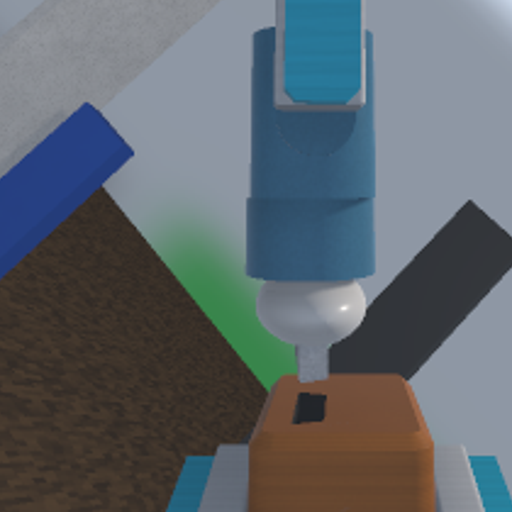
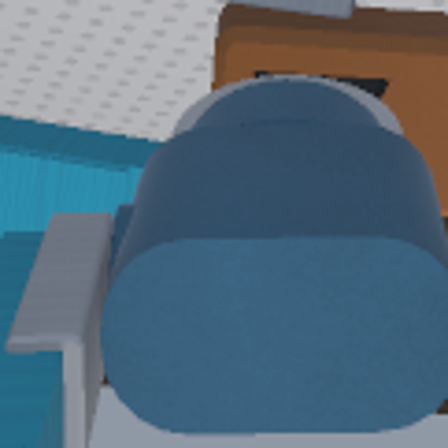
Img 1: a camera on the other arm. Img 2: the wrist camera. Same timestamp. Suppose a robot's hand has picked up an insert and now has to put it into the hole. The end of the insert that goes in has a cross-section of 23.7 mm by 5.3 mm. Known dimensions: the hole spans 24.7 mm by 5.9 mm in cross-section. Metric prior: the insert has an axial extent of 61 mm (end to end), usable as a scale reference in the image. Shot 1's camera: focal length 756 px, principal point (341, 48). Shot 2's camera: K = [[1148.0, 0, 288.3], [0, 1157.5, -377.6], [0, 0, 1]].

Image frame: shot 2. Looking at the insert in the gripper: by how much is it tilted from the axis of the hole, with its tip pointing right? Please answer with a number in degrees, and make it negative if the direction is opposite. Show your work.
Tip at (287, 111)
50 mm back along its center line: (284, 280)
If it were straight, that would be at (294, 284)
The difference has a component of 9.5 px left
At about 7.86 px/mm, that's 9.5 / 7.86 = 1.2 mm
Its rear end leans asin(1.2 / 50) = 1° that way, so its tip points right
Answer: 1
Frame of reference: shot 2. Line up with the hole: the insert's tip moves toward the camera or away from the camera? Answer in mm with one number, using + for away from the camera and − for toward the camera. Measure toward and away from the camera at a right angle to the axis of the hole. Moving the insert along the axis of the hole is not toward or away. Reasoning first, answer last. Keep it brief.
Shot 2: tip at (287, 111), hole at (320, 91)
Shot 1: tip at (310, 367), hole at (310, 407)
Let g be the gap along the axis, d the offset away from shot 2's camera, and s the offset to the right in shot 2
s ≈ -6.0 mm
In shot 2 it looks 2.5 mm out along the axis: 0.39 g + 0.92 d + 0.03 s = 2.5
In shot 1 it looks 6.7 mm out along the axis: 0.97 g + 0.02 d + 0.23 s = 6.7
Solving: g = 8.3 mm, d = -0.6 mm
Answer: 0.6
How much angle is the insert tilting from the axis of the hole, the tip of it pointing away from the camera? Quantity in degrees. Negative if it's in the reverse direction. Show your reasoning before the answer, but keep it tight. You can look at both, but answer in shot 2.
If it were straight, the insert would be seen about 24° from end-on
It's seen about 23° from end-on
Its rear end leans 24 - 23 = 1° toward the camera, so its tip points away from the camera
Answer: 1
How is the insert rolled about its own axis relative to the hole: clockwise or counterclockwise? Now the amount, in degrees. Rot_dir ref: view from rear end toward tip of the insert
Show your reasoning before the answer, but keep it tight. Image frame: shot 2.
Across its tip, its midline runs from (223, 112) to (352, 110)
Matched to the hole, that would run from (223, 106) to (352, 116)
So it's rolled about 5° counterclockwise
Answer: Counterclockwise, 5 degrees
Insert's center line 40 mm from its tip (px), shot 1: (310, 153)
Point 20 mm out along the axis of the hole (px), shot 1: (311, 298)
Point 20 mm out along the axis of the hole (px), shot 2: (326, 144)
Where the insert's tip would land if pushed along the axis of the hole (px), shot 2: (287, 91)
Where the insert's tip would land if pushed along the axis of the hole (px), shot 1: (310, 415)
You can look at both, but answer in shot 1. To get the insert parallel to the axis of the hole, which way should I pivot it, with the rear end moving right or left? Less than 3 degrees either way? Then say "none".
none
